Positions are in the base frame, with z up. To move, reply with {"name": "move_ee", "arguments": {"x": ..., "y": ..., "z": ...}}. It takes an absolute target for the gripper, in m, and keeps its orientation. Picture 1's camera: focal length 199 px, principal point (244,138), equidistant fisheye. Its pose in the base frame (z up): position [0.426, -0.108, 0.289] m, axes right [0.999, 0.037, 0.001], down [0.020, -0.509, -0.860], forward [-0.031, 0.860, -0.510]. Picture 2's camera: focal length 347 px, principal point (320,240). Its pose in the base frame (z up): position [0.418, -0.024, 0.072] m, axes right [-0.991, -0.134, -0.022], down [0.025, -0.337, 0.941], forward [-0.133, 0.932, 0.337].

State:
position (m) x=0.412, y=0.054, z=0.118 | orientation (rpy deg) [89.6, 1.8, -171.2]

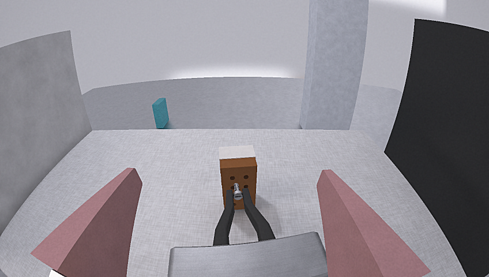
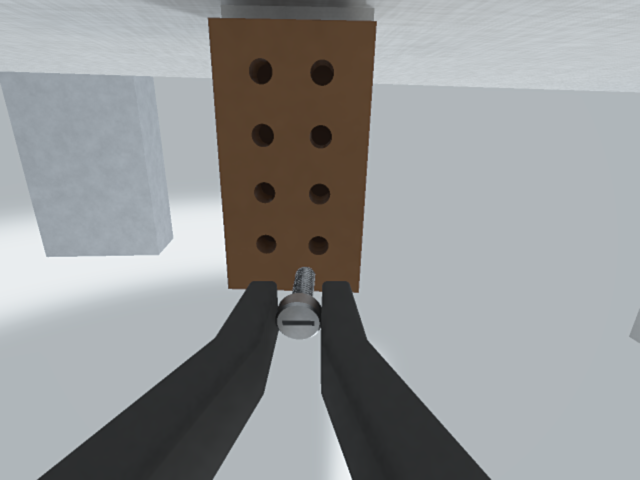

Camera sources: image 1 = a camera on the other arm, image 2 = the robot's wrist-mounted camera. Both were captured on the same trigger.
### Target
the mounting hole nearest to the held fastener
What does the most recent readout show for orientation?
[89.6, 1.8, -171.2]
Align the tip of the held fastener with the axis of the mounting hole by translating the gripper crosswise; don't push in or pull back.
{"name": "move_ee", "arguments": {"x": 0.409, "y": 0.053, "z": 0.115}}
